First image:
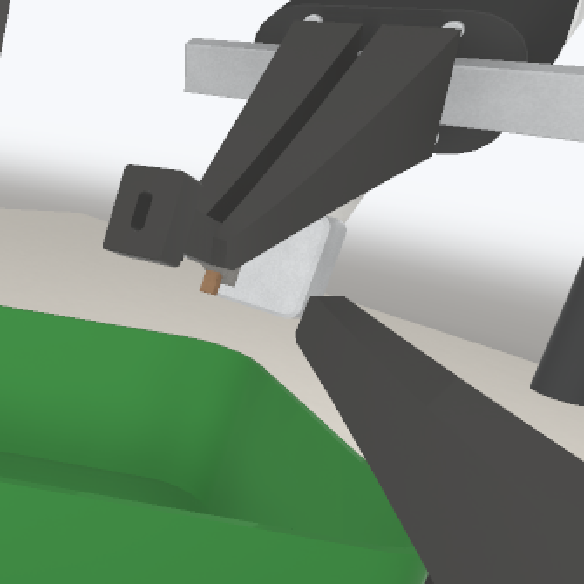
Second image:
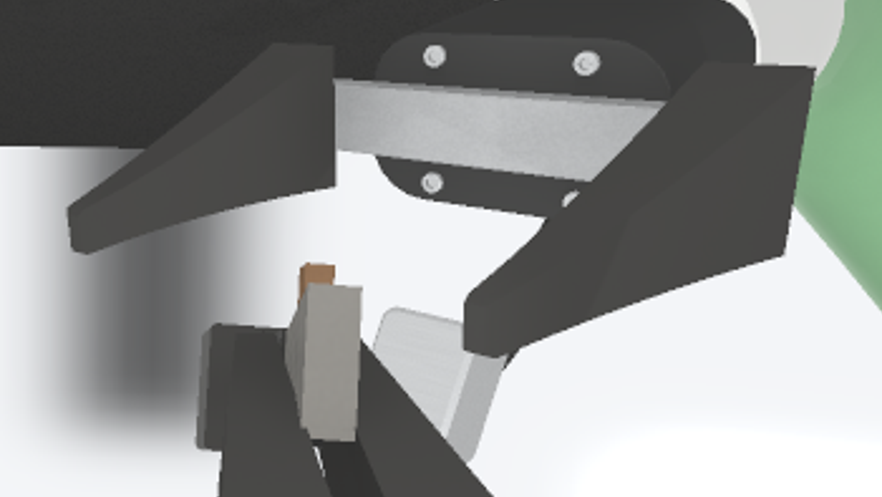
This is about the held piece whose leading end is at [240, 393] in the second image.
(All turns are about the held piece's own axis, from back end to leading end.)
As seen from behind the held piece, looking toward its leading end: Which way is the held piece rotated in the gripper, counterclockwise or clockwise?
Clockwise
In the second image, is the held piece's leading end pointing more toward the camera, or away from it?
Away
